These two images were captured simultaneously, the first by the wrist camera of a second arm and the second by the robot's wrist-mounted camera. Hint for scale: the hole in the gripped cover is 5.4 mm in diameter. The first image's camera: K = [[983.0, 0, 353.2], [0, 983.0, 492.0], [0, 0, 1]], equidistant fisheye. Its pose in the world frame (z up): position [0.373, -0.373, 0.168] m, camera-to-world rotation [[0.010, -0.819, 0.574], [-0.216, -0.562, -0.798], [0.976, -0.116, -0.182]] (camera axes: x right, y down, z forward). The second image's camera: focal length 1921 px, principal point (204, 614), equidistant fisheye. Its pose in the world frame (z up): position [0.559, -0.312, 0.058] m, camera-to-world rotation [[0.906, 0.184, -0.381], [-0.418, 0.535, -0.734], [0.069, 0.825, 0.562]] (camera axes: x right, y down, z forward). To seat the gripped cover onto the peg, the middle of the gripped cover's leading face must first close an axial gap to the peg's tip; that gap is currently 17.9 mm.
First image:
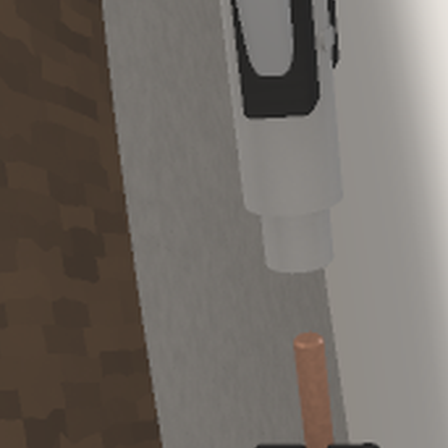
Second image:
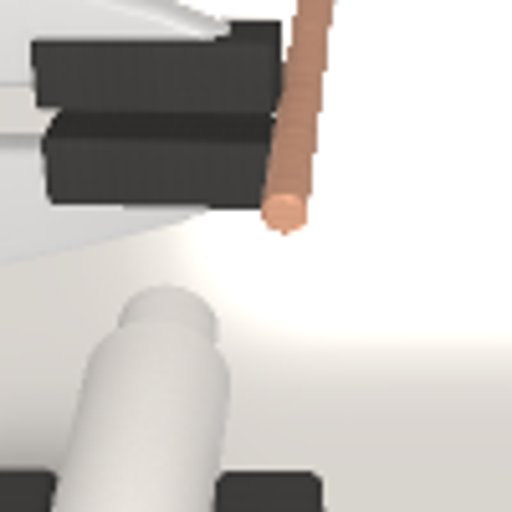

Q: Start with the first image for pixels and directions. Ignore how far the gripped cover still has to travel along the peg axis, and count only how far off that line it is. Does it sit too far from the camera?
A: No.
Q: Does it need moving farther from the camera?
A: Yes.
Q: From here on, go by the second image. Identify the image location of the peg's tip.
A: (284, 216)
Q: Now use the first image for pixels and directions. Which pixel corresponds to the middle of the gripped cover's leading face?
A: (300, 261)
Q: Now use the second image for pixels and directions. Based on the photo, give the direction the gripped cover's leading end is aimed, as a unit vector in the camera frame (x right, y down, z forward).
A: [0.09, -0.67, 0.74]
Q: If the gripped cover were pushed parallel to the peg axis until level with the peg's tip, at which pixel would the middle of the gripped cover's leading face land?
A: (189, 231)
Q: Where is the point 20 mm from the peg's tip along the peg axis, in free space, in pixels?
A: (269, 321)
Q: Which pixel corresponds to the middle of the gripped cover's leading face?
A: (169, 325)
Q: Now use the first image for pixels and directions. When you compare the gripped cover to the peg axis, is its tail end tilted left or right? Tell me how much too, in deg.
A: 0 degrees
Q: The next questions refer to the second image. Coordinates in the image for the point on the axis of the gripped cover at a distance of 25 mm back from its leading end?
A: (138, 482)
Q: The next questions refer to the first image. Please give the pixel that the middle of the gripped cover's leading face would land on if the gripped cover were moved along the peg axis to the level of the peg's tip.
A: (311, 368)
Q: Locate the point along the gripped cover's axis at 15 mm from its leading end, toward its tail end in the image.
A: (289, 162)
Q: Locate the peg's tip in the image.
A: (308, 337)
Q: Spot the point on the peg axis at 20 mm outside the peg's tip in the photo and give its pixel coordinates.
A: (296, 222)
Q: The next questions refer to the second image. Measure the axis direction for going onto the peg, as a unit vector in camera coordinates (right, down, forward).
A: [0.11, -0.67, 0.73]
